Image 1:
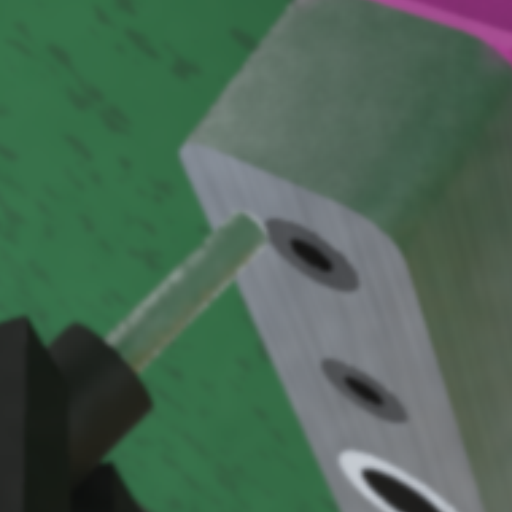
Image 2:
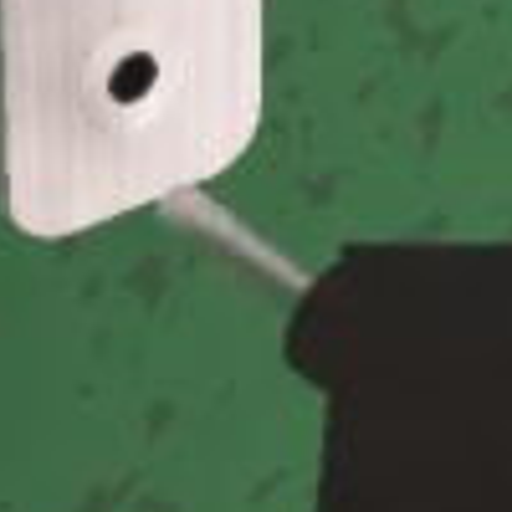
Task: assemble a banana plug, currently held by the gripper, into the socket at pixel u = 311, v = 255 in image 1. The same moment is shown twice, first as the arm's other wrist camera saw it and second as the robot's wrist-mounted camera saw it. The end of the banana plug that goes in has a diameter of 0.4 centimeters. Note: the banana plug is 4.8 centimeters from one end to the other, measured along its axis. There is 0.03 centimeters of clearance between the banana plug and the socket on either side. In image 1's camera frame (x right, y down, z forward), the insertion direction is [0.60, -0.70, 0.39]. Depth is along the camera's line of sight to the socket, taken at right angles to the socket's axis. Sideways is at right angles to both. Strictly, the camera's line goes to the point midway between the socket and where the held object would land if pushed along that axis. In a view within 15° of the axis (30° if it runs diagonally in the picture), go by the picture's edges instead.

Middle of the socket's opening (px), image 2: [133, 77]
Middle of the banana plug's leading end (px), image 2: [170, 201]

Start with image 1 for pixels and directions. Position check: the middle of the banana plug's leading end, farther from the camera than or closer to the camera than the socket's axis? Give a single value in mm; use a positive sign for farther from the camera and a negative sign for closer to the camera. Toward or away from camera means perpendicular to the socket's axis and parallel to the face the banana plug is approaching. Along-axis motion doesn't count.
-8

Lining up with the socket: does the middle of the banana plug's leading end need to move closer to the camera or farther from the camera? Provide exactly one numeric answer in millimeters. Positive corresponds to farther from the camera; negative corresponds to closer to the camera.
8
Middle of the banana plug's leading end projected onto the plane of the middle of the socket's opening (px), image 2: [143, 180]

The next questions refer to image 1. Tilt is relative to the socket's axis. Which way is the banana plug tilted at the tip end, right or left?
Right

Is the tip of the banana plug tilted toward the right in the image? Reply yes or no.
yes
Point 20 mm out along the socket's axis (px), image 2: [284, 189]
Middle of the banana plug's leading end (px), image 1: [255, 223]
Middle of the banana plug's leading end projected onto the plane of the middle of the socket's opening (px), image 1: [279, 190]
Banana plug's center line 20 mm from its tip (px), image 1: [93, 383]
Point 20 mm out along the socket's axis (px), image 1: [188, 431]
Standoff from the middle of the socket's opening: 4 mm
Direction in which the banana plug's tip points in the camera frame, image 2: [-0.76, -0.37, 0.54]

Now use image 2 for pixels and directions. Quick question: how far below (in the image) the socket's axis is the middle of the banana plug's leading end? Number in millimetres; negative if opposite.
6

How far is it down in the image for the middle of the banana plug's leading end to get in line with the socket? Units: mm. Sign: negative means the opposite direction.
-6
